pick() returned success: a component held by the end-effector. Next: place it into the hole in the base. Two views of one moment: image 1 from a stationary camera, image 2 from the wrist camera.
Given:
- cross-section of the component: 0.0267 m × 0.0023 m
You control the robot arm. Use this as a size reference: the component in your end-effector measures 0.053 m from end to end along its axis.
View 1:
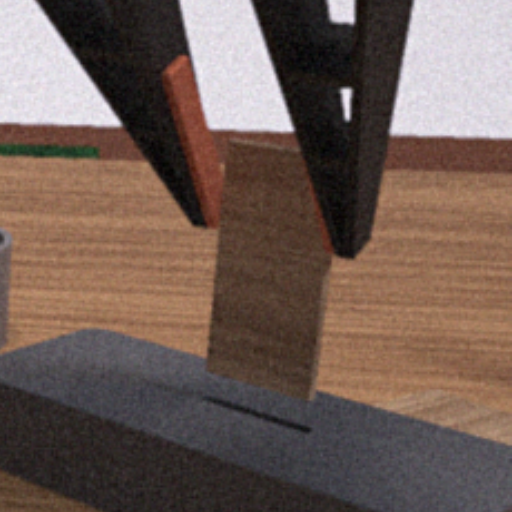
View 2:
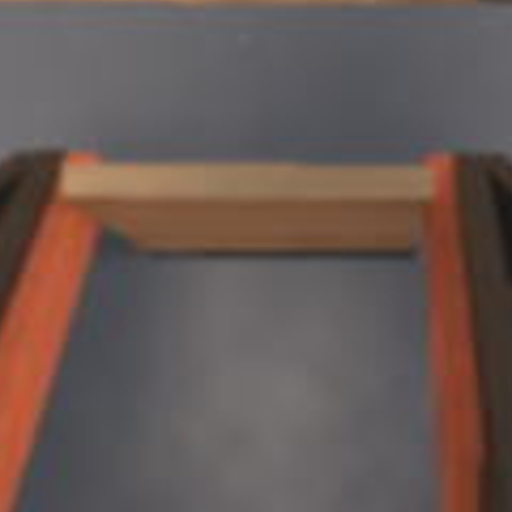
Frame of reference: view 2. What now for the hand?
It's lined up and straight, so slide it straight in.
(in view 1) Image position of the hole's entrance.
(255, 413)
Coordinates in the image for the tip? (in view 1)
(258, 385)
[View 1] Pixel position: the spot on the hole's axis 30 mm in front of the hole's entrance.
(270, 285)
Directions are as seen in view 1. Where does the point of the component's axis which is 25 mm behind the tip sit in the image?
(270, 277)
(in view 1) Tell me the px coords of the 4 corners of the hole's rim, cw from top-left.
(199, 399), (208, 396), (315, 429), (306, 433)
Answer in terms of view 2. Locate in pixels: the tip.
(279, 237)
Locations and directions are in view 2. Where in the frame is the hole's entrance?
(282, 240)
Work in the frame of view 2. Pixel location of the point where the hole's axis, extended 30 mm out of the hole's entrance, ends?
(267, 212)
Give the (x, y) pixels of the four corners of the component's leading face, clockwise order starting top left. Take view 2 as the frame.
(146, 224), (412, 226), (413, 250), (145, 248)
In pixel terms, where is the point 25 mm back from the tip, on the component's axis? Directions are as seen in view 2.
(266, 215)
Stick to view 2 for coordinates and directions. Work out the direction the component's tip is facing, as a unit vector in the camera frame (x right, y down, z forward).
[0.00, 0.30, 0.95]
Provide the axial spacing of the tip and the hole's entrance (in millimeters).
6.9
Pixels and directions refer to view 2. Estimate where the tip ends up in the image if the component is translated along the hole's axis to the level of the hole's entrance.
(282, 242)
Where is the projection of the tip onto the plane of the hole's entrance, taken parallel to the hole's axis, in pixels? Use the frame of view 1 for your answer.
(255, 414)
